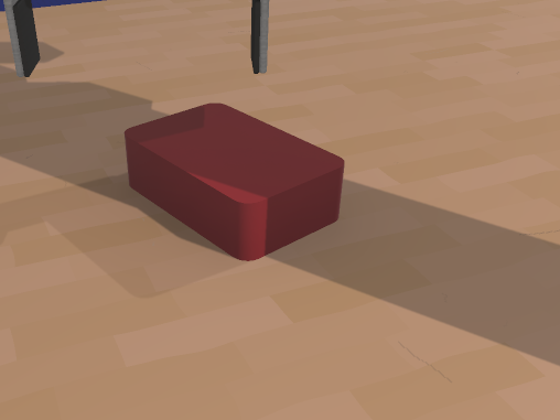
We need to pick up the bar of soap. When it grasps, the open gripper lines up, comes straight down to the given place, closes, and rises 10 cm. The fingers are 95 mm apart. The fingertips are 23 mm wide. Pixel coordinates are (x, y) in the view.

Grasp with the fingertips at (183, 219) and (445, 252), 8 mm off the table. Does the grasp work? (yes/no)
no
